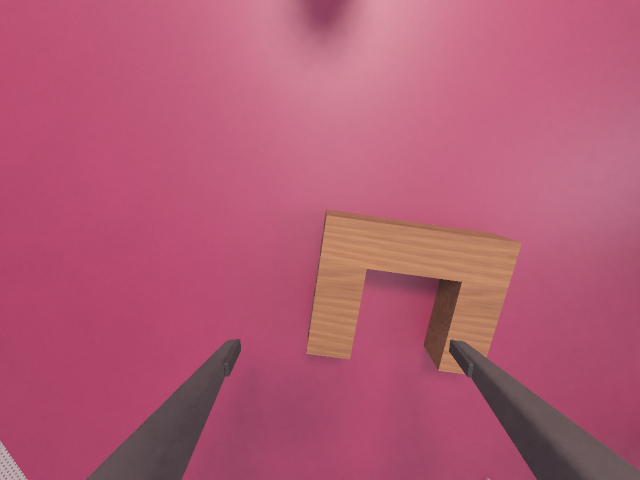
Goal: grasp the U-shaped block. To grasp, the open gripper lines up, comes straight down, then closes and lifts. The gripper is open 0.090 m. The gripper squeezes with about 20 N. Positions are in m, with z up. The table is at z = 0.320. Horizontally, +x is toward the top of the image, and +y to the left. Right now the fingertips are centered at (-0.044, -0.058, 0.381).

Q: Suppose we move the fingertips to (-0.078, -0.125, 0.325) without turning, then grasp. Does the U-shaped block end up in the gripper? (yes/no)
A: yes
